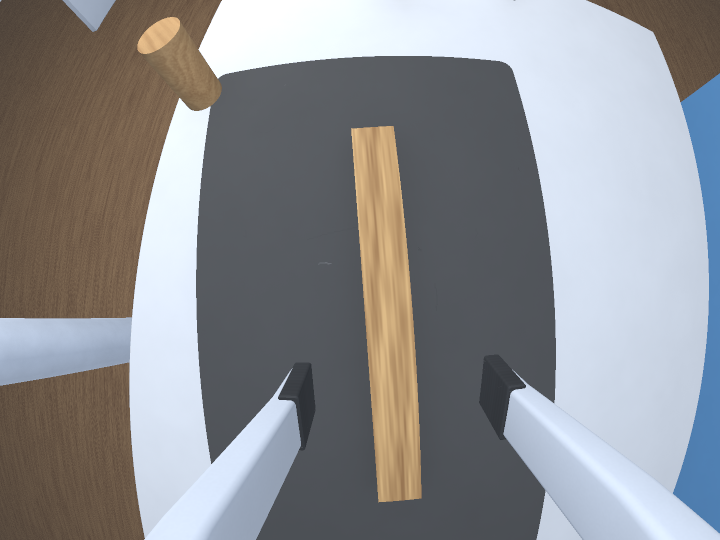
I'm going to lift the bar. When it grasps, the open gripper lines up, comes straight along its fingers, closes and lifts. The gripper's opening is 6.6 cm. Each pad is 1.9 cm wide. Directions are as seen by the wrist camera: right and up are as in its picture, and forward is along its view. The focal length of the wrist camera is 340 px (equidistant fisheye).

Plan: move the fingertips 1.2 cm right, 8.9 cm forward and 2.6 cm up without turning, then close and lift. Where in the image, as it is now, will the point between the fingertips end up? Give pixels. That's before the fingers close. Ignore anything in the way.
(403, 299)

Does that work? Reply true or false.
true

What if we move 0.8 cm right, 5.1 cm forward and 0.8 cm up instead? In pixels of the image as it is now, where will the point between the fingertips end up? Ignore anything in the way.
(403, 340)

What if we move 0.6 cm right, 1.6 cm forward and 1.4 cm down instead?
(407, 401)

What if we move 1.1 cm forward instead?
(396, 377)

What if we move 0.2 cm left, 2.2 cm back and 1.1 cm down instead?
(399, 437)
